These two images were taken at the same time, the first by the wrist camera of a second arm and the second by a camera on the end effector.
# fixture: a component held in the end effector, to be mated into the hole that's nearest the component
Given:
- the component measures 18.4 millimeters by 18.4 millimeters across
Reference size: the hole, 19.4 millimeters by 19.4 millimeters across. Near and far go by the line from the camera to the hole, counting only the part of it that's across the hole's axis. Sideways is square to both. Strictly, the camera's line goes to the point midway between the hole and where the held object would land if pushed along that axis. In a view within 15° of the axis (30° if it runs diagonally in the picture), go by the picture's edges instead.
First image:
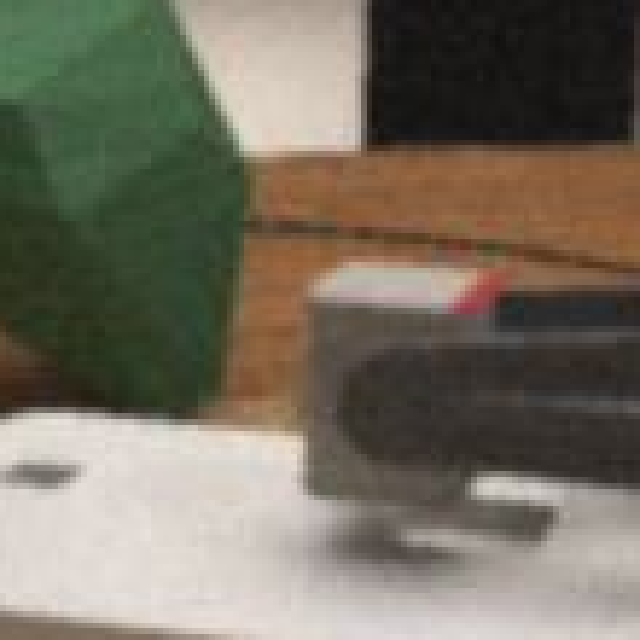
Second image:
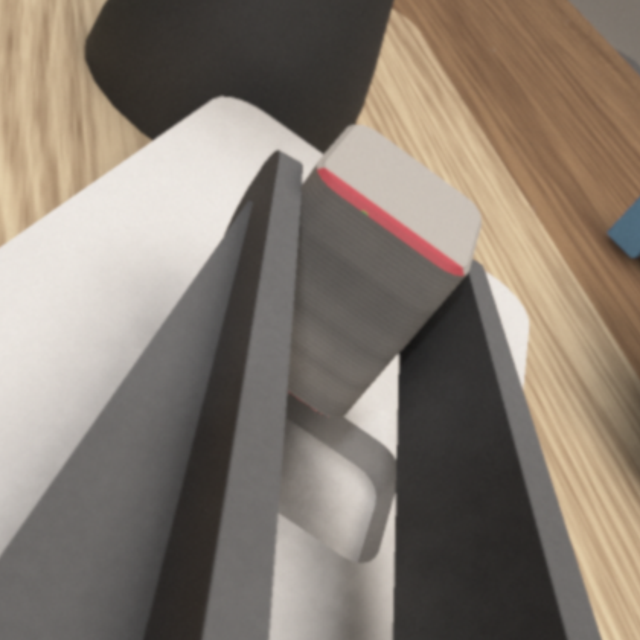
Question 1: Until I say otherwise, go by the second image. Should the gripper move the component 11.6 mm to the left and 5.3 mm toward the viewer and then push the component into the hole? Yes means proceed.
No. That move goes the wrong way. Shift the component 11.6 mm to the right and 5.3 mm toward the viewer. Then slide it straight in.
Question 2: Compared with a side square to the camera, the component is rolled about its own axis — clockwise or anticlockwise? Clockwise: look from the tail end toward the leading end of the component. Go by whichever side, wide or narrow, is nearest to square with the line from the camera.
anticlockwise
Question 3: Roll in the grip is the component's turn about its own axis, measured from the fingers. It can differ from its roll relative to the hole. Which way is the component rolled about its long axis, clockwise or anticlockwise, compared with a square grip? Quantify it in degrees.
clockwise, 15 deg
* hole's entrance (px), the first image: (470,521)
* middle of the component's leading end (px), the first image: (394,483)
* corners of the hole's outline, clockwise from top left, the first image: (410,488), (563,505), (535,557), (371,538)
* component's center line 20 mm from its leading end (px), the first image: (400,313)
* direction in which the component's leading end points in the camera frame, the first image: [-0.06, 0.92, 0.38]
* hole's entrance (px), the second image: (321,465)
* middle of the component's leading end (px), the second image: (294,339)
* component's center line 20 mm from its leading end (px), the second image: (389,215)
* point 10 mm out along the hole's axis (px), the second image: (368,411)
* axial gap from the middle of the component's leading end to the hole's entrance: 7.3 mm
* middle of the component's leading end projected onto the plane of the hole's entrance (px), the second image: (264,379)
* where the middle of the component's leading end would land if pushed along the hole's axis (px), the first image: (392,543)
